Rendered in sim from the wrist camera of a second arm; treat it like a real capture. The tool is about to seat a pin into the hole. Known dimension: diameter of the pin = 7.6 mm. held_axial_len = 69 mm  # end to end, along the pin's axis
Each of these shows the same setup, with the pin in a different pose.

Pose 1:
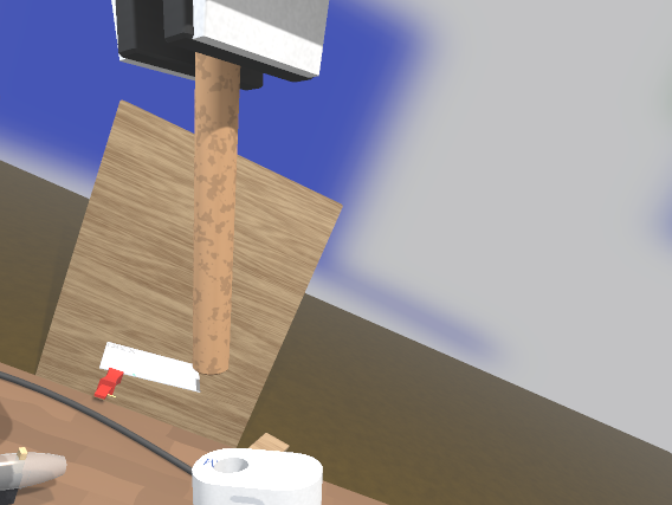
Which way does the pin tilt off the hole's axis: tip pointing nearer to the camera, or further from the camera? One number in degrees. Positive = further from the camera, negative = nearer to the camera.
+9
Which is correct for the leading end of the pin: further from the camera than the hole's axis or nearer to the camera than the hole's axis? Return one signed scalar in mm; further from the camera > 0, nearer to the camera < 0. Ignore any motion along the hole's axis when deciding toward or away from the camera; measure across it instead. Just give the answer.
-2.9
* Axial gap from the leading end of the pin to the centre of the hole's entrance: 24.8 mm

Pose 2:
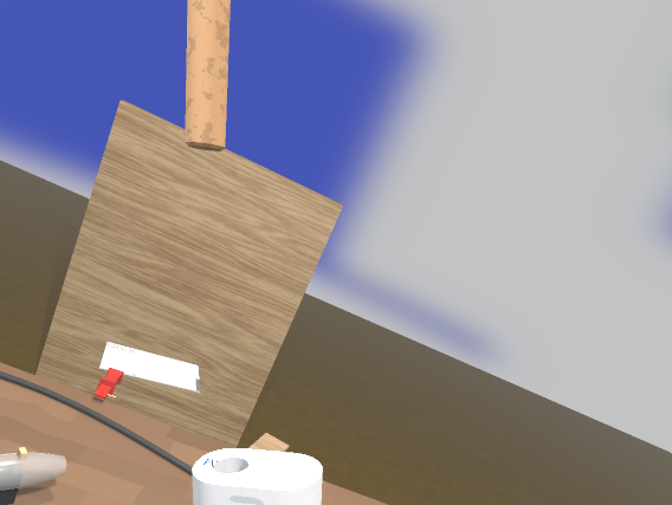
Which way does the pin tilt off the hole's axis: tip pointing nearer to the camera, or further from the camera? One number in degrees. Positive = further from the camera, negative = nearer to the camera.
0
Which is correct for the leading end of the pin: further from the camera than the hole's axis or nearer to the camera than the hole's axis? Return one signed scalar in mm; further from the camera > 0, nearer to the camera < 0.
-2.4
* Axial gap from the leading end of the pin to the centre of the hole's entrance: 70.1 mm

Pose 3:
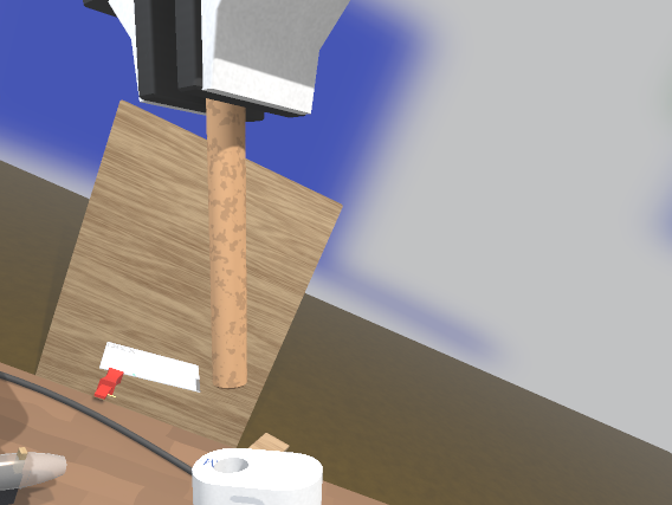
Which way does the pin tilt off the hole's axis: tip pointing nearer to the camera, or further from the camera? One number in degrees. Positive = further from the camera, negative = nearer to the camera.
0
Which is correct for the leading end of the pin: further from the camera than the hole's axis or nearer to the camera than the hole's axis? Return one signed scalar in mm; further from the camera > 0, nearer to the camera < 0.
0.0
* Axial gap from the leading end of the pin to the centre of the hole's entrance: 19.9 mm

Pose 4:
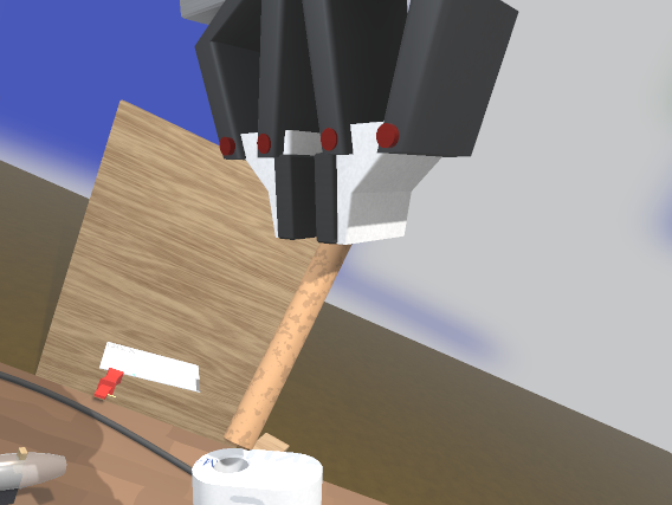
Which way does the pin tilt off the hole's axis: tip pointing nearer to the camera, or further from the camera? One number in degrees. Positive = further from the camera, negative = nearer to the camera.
-20
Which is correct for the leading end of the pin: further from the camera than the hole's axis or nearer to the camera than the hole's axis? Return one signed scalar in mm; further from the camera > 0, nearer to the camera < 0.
+1.0
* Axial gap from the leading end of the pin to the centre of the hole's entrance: 4.2 mm

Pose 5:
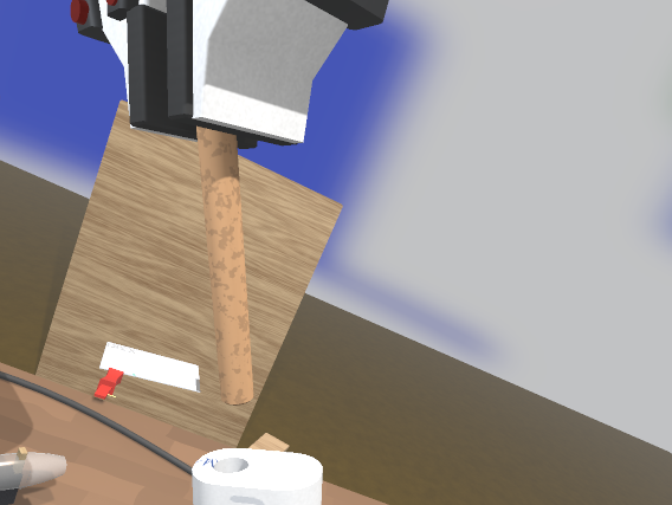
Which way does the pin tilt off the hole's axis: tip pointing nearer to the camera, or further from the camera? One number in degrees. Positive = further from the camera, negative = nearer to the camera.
+6
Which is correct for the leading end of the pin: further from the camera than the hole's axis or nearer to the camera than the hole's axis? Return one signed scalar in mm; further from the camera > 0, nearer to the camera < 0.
+4.1
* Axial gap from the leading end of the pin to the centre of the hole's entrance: 14.7 mm

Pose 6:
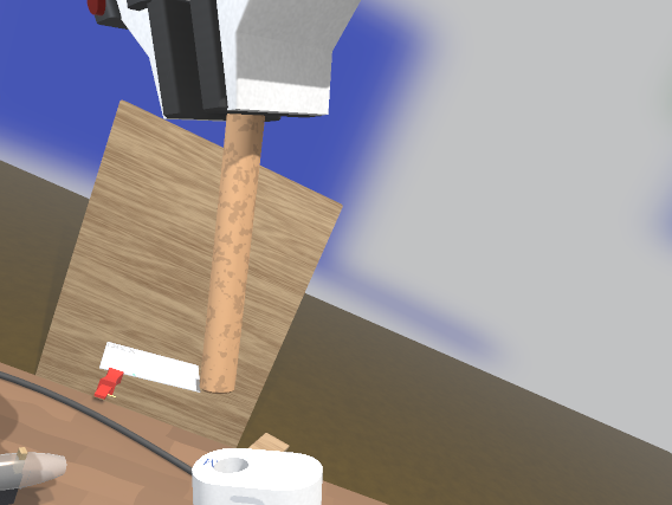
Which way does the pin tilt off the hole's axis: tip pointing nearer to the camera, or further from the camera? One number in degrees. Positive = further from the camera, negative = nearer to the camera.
-4
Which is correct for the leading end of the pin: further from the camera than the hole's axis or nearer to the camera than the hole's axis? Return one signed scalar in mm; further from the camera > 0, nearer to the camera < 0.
-2.1
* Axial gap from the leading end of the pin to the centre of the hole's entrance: 19.5 mm

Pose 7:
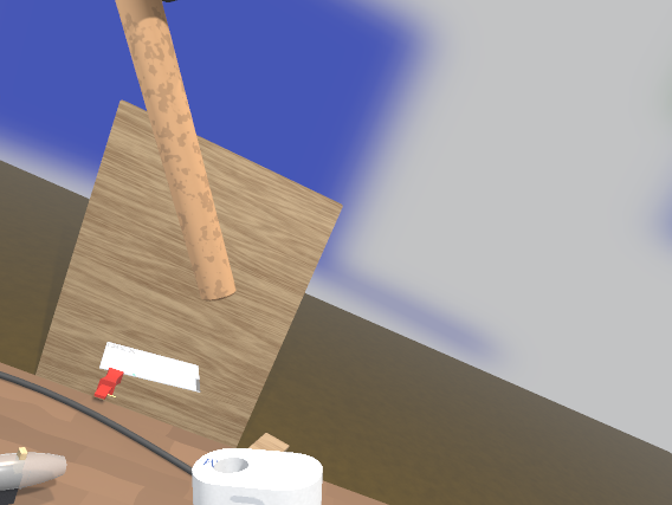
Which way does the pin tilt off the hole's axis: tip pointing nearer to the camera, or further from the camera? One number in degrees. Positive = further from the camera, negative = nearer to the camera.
+6
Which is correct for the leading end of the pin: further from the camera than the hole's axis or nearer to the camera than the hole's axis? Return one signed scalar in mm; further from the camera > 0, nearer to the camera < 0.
-0.4
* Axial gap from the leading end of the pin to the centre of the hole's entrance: 40.3 mm

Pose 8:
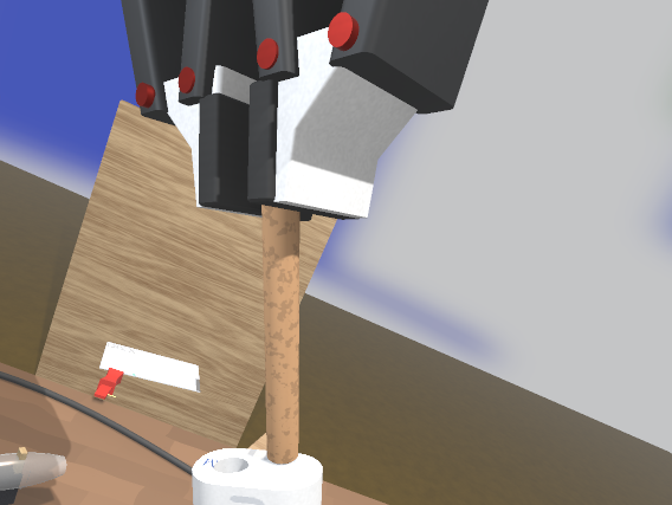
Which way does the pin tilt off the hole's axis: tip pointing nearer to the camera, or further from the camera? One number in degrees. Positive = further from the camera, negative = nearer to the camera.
+7
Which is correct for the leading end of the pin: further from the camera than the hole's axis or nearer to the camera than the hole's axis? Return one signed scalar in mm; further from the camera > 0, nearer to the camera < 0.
+1.2
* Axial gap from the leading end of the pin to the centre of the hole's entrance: 0.6 mm
